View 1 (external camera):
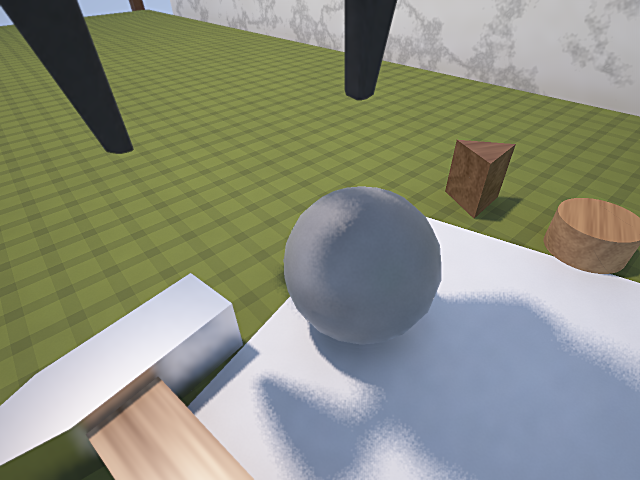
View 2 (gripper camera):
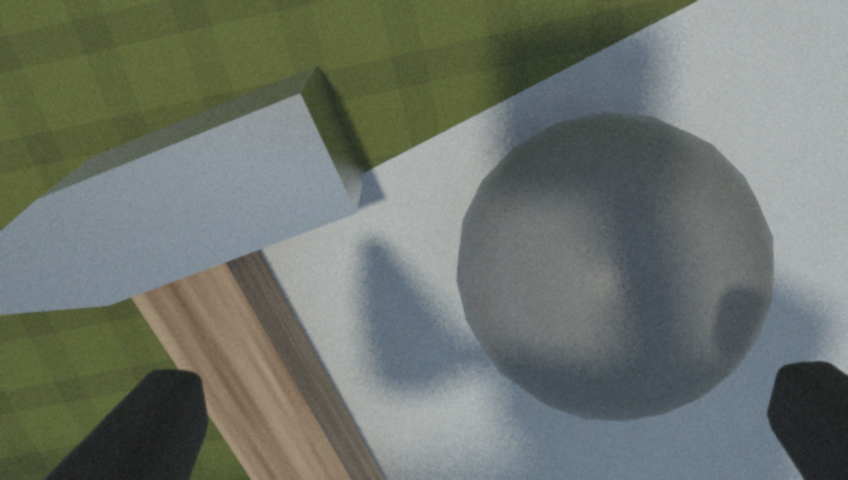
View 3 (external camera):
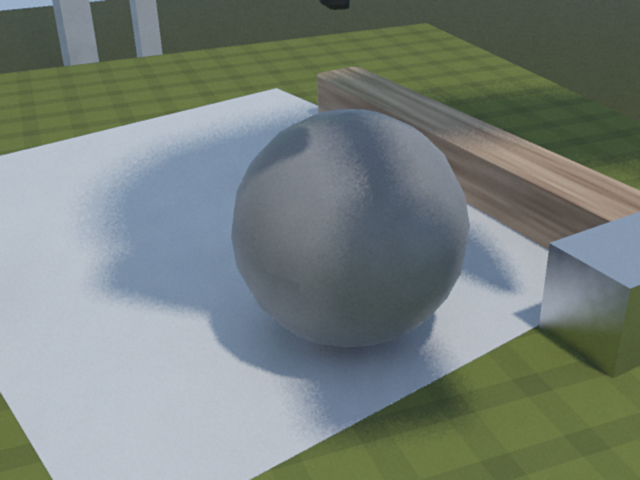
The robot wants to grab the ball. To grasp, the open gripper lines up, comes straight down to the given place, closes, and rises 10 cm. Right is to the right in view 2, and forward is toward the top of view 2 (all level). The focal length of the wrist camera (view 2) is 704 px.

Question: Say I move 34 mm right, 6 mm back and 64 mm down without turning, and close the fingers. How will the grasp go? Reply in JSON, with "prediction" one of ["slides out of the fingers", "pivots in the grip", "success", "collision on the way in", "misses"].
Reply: {"prediction": "success"}

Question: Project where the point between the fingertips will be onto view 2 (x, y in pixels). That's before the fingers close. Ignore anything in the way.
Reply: (612, 238)

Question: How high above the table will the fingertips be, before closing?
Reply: 43 mm

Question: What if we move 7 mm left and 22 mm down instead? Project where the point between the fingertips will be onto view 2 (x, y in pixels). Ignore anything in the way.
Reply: (431, 314)
